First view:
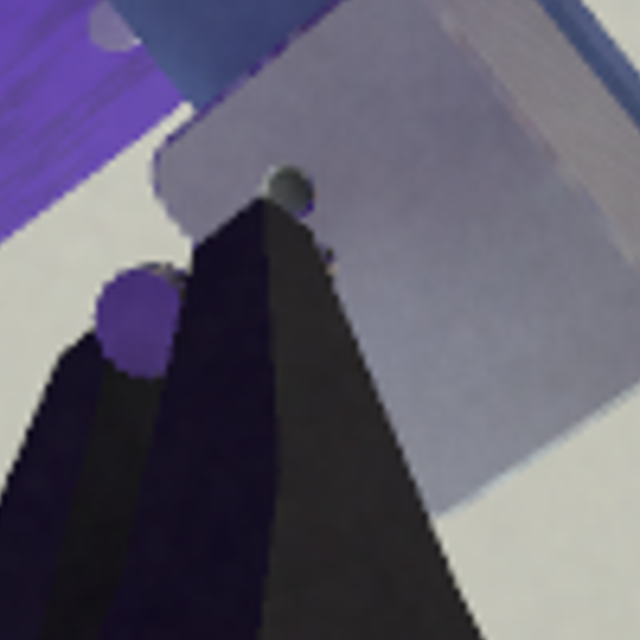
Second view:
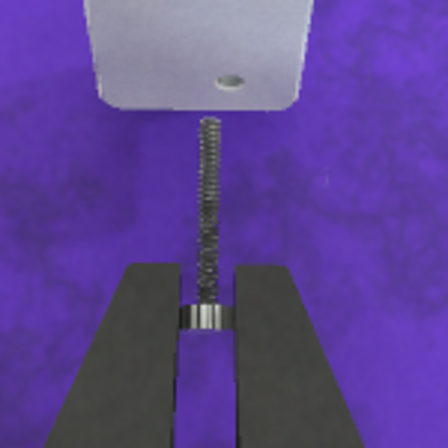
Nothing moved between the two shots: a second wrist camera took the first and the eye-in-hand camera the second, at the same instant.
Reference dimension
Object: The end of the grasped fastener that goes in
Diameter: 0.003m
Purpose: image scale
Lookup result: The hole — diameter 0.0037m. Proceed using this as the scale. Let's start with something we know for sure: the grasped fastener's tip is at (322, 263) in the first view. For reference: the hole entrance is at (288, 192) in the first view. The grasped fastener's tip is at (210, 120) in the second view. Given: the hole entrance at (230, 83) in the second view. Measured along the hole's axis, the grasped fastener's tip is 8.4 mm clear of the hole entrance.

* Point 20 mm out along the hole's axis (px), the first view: (186, 269)
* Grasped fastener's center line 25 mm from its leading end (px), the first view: (149, 321)
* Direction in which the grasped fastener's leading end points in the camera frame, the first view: [0.49, -0.10, 0.86]
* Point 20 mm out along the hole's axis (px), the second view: (230, 222)
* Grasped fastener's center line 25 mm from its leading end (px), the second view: (207, 322)
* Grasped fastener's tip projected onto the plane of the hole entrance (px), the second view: (211, 63)
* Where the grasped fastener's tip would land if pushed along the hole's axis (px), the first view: (359, 231)

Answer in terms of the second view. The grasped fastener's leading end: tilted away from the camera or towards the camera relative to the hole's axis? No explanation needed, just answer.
Towards

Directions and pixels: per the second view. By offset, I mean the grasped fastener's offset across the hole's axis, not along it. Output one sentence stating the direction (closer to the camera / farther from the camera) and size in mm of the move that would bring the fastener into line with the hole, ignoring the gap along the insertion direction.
Move it 5.8 mm farther from the camera.

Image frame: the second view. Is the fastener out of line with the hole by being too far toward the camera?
Yes

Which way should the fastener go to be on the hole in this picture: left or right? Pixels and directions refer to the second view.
right

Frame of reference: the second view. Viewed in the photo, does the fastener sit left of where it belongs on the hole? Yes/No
Yes
